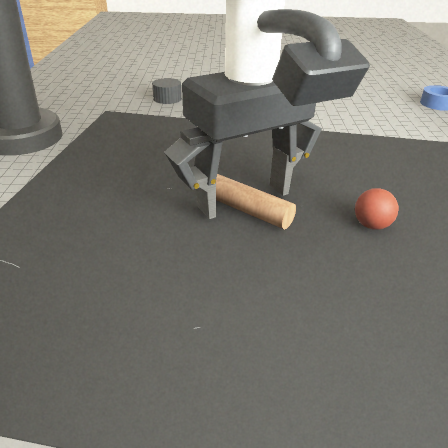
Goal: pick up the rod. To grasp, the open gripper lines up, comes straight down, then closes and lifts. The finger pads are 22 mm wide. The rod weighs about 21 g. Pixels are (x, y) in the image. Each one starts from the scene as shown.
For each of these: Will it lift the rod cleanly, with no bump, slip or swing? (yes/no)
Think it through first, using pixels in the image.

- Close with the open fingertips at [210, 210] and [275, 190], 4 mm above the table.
Way in: clear.
The fingers overlap it by 19 mm from their tips.
Width at the pads: 30 mm
Once gripped, the pads press on it head-on.
Weight: about 21 g
Center of mass: [248, 200], 12 mm horizontally from the middle of where it's gripped
The pads can hold that.
Answer: yes

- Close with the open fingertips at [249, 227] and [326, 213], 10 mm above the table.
Way in: clear.
The fingers overlap it by 13 mm from their tips.
They meet a corner or a slope.
That's too steep for friction to hold.
Answer: no

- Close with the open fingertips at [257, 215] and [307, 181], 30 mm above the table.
Way in: clear.
Between the pads: nothing. They close 7 mm short of it.
Answer: no

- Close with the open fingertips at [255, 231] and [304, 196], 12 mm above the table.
Way in: clear.
The fingers overlap it by 12 mm from their tips.
Width at the pads: 24 mm
Once gripped, the pads press on it about 5° from head-on.
Weight: about 21 g
Center of mass: [248, 200], 34 mm horizontally from the middle of where it's gripped
The pads can hold that.
Answer: yes

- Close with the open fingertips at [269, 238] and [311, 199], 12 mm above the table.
Way in: clear.
The fingers overlap it by 11 mm from their tips.
Width at the pads: 22 mm
Once gripped, the pads press on it about 5° from head-on.
Weight: about 21 g
Center of mass: [248, 200], 39 mm horizontally from the middle of where it's gripped
The pads can hold that.
Answer: yes

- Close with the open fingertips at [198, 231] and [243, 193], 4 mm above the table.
Way in: clear.
The fingers overlap it by 19 mm from their tips.
Width at the pads: 25 mm
Once gripped, the pads press on it head-on.
Weight: about 21 g
Center of mass: [248, 200], 16 mm horizontally from the middle of where it's gripped
The pads can hold that.
Answer: yes

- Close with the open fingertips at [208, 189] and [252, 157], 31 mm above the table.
Way in: clear.
Between the pads: nothing. They close 8 mm short of it.
Answer: no

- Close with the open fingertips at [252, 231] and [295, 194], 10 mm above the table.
Way in: clear.
The fingers overlap it by 13 mm from their tips.
Width at the pads: 22 mm
Once gripped, the pads press on it head-on.
Weight: about 21 g
Center of mass: [248, 200], 28 mm horizontally from the middle of where it's gripped
The pads can hold that.
Answer: yes
